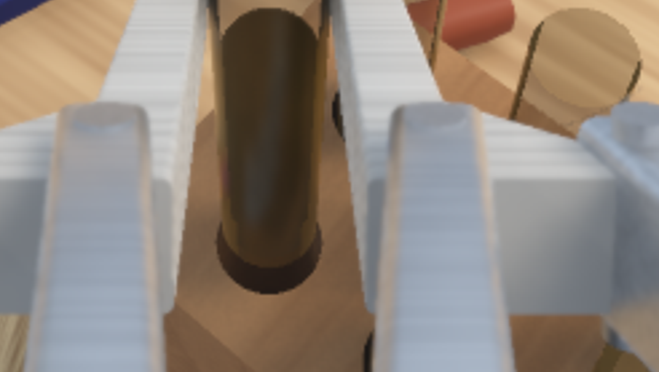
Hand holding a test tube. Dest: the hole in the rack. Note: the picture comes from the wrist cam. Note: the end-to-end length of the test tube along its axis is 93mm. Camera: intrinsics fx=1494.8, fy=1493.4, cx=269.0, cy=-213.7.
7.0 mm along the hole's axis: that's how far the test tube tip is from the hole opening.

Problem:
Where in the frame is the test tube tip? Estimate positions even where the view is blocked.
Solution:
(269, 223)
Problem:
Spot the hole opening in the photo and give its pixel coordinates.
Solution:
(269, 241)
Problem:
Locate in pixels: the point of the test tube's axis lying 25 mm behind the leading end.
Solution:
(269, 149)
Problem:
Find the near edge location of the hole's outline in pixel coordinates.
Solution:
(269, 294)
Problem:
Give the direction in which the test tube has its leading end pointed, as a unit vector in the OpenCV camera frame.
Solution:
[0.00, 0.62, 0.78]
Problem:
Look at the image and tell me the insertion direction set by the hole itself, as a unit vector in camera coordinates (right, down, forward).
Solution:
[0.00, 0.62, 0.78]
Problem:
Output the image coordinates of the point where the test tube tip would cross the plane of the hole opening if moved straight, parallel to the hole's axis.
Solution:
(269, 241)
